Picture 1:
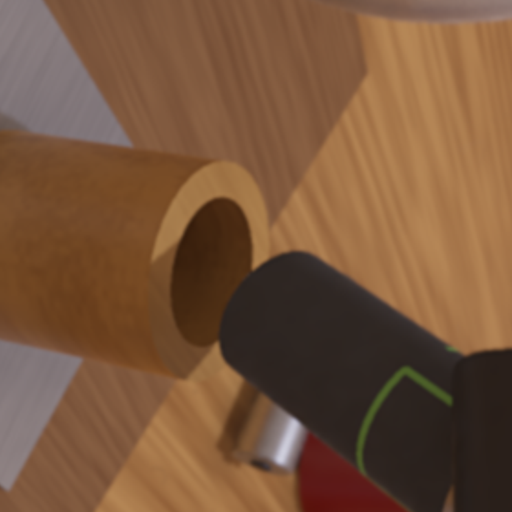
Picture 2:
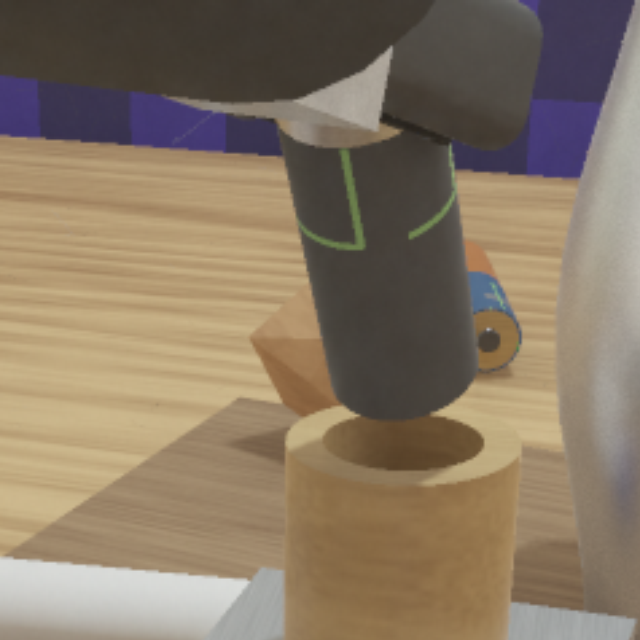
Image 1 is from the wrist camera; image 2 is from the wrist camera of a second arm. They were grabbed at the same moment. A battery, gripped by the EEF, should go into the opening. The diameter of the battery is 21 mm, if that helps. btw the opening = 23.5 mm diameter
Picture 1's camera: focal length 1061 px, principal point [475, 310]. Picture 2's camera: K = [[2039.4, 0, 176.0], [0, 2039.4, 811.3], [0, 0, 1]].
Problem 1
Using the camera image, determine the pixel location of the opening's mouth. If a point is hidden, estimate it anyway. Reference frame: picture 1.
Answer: [214, 272]

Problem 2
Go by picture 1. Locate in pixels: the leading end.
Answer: [275, 312]

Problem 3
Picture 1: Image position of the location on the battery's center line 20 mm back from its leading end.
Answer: [365, 378]

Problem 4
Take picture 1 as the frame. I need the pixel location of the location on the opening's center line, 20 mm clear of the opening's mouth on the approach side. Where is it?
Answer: [332, 294]

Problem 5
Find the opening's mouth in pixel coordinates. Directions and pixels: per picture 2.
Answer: [403, 440]

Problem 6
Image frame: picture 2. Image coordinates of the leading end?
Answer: [404, 370]

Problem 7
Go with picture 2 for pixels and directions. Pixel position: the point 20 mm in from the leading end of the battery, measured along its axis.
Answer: [385, 257]

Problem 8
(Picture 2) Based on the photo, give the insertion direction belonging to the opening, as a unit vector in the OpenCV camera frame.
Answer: [0.02, 0.85, 0.52]

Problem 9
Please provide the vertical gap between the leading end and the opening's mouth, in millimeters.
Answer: 12

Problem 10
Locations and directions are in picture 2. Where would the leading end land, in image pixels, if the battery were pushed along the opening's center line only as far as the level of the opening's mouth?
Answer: [401, 451]

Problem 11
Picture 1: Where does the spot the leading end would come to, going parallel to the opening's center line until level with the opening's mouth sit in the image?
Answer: [204, 298]

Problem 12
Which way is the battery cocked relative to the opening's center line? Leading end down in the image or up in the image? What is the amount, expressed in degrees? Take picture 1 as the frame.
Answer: 19° up

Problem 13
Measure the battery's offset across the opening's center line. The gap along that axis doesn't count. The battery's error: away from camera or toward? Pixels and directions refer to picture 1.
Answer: Toward the camera.

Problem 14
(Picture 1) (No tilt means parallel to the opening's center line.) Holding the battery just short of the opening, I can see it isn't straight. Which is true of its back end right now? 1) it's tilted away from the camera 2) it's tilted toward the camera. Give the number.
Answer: 2

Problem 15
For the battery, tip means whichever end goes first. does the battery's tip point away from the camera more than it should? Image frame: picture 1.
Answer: yes

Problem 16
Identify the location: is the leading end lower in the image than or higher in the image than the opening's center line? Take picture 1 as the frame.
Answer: Lower

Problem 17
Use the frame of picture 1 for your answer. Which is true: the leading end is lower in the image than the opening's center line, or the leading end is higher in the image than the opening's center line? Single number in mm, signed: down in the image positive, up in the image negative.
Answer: 4

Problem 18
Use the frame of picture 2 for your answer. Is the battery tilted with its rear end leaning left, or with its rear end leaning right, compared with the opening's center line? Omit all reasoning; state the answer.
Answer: Left

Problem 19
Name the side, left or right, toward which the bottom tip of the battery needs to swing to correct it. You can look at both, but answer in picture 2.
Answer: left

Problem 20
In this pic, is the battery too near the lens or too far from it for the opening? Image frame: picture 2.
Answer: Too near
